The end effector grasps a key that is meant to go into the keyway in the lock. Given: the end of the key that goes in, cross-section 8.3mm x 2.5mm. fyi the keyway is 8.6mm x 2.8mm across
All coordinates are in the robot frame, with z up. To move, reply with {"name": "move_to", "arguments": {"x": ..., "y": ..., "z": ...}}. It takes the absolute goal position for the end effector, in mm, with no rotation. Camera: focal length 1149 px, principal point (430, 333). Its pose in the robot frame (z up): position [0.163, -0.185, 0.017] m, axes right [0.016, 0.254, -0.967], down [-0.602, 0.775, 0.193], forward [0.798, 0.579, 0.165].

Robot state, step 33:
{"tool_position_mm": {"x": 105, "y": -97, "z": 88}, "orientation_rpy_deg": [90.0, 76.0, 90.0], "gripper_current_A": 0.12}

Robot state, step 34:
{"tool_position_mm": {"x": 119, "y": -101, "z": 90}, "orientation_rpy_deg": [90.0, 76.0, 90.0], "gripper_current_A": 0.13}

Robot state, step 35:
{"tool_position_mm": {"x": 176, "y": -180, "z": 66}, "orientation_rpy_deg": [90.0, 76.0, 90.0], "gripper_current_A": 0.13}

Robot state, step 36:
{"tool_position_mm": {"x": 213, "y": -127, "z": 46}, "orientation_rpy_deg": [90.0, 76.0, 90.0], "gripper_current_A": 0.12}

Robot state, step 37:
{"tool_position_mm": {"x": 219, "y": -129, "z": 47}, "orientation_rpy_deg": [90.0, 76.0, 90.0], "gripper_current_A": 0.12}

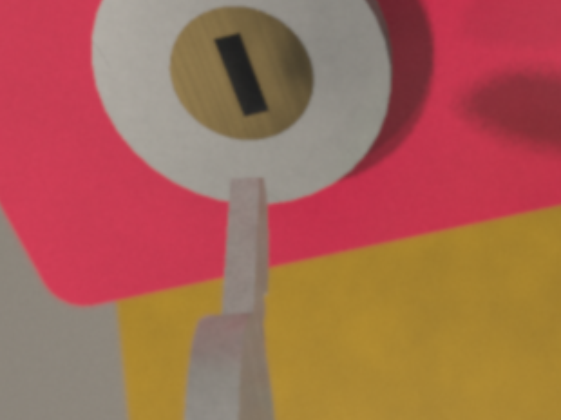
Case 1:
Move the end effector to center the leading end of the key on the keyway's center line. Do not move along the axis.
{"name": "move_to", "arguments": {"x": 219, "y": -134, "z": 48}}
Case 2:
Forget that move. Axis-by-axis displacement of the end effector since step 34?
{"x": 100, "y": -28, "z": -43}
